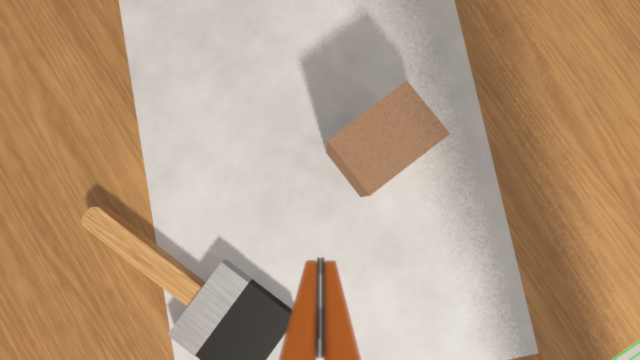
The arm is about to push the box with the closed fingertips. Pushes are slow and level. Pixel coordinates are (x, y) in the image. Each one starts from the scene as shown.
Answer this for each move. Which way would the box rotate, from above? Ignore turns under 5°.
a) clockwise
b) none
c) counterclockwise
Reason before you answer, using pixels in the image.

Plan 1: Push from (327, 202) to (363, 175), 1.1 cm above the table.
Center of mass: (381, 144)
Looking along the push, its line passes 1.0 cm right of the center of mass.
Pushing on the right turns it counterclockwise.
Answer: c

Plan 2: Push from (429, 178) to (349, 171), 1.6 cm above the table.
Center of mass: (381, 144)
Looking along the push, its line passes 2.1 cm left of the center of mass.
Pushing on the left turns it clockwise.
Answer: a

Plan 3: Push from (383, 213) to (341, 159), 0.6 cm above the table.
Center of mass: (381, 144)
Looking along the push, its line passes 2.8 cm left of the center of mass.
Pushing on the left turns it clockwise.
Answer: a

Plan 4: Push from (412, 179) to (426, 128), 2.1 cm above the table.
Center of mass: (381, 144)
Looking along the push, its line passes 3.0 cm right of the center of mass.
Pushing on the right turns it counterclockwise.
Answer: c

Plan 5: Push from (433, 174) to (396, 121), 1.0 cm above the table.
Center of mass: (381, 144)
Looking along the push, its line passes 2.5 cm right of the center of mass.
Pushing on the right turns it counterclockwise.
Answer: c
